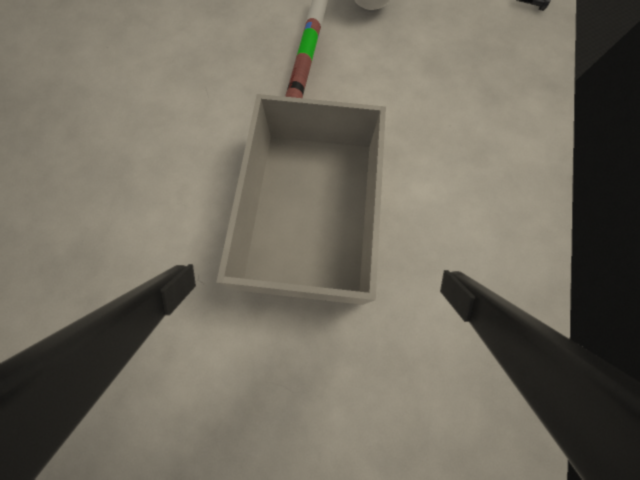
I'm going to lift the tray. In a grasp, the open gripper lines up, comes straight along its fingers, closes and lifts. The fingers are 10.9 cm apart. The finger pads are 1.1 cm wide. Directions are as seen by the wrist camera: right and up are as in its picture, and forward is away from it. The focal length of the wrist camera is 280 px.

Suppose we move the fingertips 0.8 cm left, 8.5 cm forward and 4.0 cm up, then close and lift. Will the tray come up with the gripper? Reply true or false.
true

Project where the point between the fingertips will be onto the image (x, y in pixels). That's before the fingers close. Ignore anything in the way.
[308, 208]

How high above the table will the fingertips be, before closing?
3.0 cm
